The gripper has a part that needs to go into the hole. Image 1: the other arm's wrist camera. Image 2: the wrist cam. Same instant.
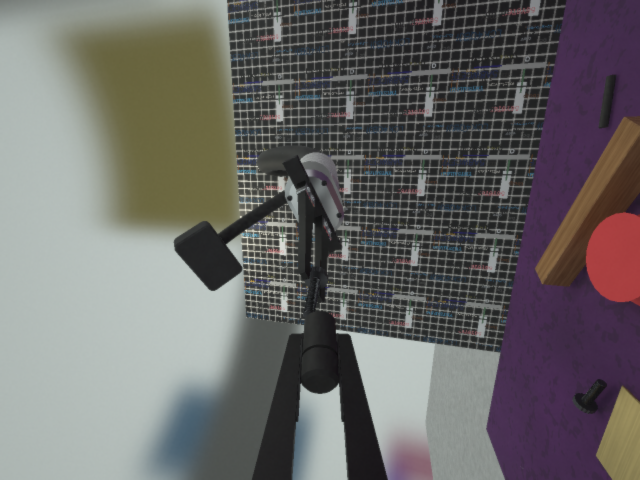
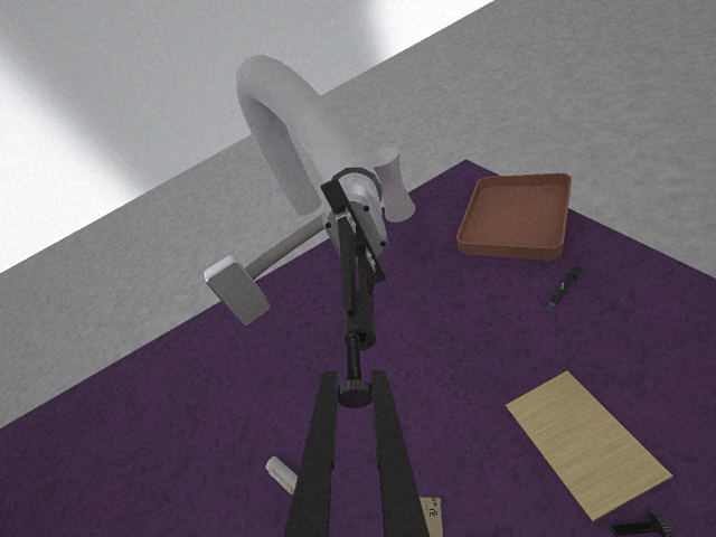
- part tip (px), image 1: (308, 315)
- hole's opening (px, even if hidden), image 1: (319, 321)
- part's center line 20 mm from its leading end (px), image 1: (314, 288)
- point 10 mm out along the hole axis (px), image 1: (319, 307)
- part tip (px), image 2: (352, 337)
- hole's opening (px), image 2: (360, 339)
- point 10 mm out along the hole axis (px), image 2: (360, 355)
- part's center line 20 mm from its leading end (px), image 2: (354, 374)
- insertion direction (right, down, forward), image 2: [-0.02, -0.51, 0.86]
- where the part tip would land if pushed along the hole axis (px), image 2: (352, 332)
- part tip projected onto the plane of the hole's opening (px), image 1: (308, 319)
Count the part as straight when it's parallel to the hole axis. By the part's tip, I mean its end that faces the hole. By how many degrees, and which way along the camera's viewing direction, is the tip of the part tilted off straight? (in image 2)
7.1° toward the camera
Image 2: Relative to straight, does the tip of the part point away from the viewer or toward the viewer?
toward
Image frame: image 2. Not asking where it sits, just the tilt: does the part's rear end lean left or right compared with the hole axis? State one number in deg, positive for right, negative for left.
1.3
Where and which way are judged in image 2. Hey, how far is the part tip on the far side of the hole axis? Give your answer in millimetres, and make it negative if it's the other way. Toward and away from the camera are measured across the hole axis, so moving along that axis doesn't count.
-4.6
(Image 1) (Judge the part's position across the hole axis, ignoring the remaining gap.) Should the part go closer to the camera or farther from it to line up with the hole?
Farther
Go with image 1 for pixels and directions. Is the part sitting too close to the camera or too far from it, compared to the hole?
Too close
